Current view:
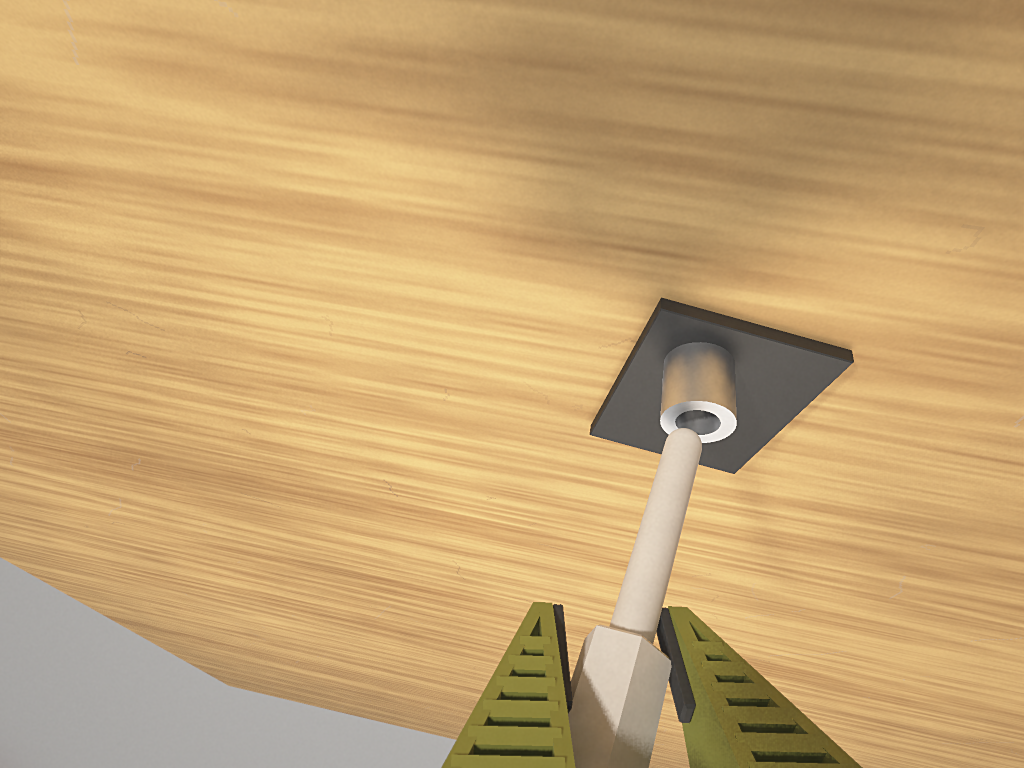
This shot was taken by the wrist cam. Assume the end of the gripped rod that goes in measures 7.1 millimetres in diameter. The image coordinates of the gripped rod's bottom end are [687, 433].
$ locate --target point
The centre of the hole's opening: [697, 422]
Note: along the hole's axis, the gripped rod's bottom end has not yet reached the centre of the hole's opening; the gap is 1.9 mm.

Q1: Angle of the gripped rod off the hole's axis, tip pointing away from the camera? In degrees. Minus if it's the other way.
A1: +7
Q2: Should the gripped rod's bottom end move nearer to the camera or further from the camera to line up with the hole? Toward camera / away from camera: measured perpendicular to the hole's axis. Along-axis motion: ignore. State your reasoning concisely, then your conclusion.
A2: Tip at [687, 433], hole at [697, 422]
Gap along the axis ≈ 1.9 mm
Pushed straight in, it lands at [687, 425]
Its miss has a component of 2.7 px further from the camera
Scale that way ≈ 2.83 px/mm
Offset = 2.7 / 2.83 = 1.0 mm
Answer: nearer
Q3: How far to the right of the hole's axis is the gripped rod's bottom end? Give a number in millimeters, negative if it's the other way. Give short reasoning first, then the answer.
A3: Tip at [687, 433], hole at [697, 422]
Gap along the axis ≈ 1.9 mm
Pushed straight in, it lands at [687, 425]
Its miss has a component of 10.3 px to the left
Scale that way ≈ 5.16 px/mm
Offset = 10.3 / 5.16 = 2.0 mm
Answer: -2.0
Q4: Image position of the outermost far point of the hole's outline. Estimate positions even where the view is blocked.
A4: [697, 435]
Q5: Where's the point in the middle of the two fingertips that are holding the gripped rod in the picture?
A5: [608, 613]
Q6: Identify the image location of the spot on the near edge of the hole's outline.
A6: [698, 410]
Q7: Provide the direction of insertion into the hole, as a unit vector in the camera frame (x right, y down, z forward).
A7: [0.20, -0.78, 0.59]
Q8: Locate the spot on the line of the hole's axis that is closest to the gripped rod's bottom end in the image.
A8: [697, 430]
